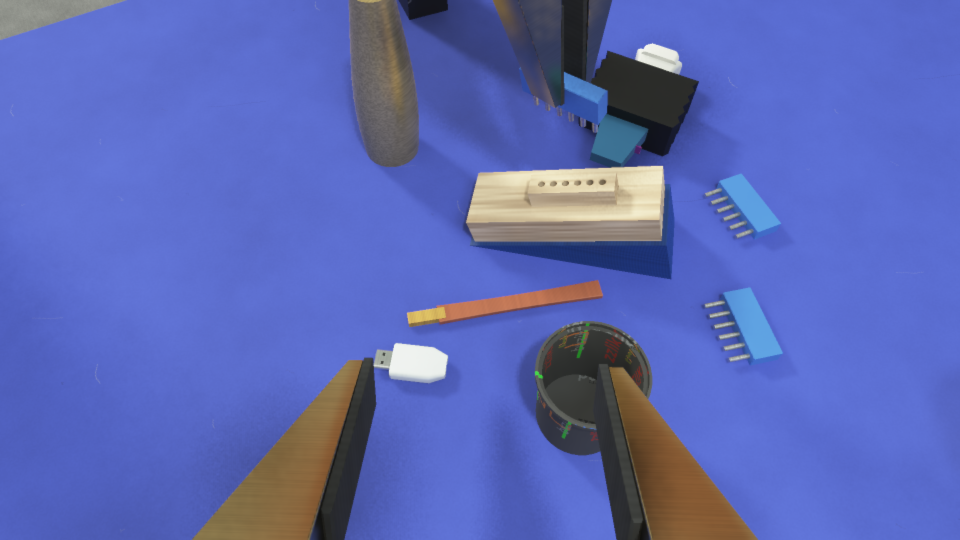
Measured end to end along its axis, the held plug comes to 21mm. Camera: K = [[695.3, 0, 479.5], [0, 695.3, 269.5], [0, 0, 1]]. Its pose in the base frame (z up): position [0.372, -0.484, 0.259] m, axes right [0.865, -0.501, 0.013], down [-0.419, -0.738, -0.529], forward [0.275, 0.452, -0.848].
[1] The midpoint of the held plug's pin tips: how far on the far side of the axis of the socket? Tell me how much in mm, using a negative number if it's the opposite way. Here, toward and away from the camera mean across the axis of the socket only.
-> -1

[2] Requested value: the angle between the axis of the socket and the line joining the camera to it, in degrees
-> 42

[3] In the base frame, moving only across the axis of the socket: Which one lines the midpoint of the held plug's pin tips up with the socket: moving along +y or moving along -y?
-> +y

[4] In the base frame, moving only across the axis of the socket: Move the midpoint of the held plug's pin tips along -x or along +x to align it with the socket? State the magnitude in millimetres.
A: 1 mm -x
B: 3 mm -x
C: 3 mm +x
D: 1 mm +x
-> B

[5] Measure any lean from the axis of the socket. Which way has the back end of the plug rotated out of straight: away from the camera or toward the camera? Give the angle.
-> Toward the camera, 12°

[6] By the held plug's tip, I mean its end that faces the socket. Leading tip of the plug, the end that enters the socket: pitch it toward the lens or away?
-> Toward the lens

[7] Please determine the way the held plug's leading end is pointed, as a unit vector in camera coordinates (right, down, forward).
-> [0.16, 0.40, 0.90]

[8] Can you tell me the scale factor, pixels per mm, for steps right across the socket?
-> 2.5

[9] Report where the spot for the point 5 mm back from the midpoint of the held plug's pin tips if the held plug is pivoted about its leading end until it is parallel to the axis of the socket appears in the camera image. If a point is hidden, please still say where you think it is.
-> x=563, y=106

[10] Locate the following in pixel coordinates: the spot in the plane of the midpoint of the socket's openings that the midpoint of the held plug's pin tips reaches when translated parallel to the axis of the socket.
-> x=580, y=181

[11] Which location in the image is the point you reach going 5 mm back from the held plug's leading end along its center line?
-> x=564, y=108

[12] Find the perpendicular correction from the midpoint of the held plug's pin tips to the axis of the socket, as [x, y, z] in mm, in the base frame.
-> [-3.0, 2.1, -1.1]

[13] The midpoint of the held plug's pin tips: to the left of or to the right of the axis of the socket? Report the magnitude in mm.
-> 4 mm right

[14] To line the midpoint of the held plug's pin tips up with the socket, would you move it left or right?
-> Left

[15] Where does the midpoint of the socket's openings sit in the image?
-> x=571, y=182

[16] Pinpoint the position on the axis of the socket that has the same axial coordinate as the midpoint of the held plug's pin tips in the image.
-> x=555, y=118

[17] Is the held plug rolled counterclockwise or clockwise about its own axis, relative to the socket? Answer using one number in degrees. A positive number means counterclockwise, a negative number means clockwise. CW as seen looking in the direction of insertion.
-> -26

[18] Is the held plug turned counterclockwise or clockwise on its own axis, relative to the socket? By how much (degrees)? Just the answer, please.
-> 26 degrees clockwise

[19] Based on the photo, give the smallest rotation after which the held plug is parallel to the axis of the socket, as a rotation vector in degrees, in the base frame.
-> [-12, 0, -3]

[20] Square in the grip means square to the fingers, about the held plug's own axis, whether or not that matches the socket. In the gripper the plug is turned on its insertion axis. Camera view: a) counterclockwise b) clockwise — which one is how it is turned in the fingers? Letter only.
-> a

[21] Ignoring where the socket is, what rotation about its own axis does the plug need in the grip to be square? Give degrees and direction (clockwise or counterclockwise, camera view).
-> 12° clockwise

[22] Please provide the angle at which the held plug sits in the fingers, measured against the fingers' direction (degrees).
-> 14

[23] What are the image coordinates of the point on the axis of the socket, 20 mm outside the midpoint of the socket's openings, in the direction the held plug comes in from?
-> x=563, y=149

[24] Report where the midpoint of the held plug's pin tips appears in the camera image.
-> x=565, y=116
